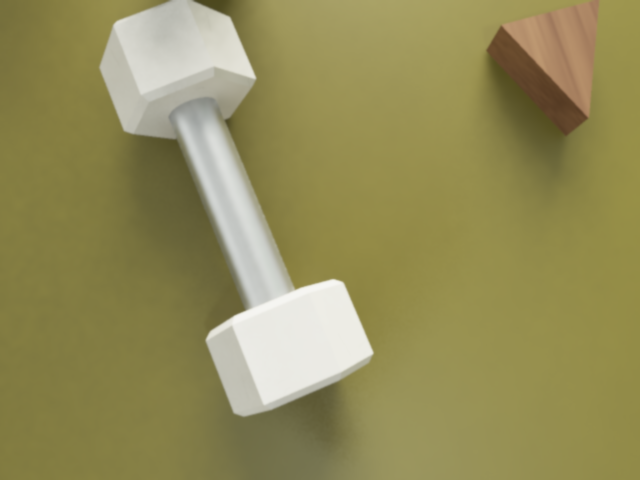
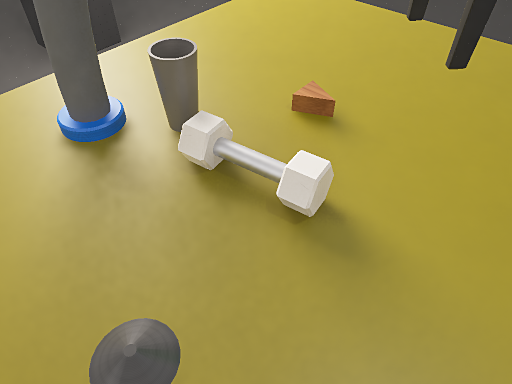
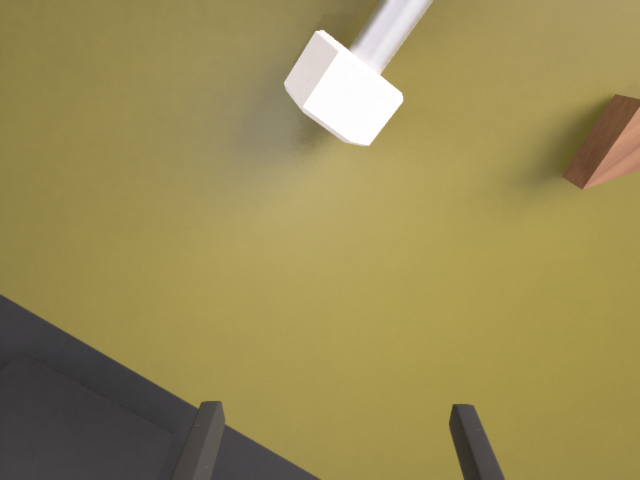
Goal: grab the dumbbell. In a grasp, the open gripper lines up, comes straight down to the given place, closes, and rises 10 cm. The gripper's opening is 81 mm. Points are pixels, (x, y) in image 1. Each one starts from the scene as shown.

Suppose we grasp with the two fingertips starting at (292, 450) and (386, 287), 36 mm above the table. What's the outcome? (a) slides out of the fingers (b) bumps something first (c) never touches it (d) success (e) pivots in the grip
a

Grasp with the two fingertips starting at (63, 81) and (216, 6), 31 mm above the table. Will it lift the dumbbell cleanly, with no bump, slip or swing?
No.

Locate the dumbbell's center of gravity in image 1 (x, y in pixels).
(231, 205)
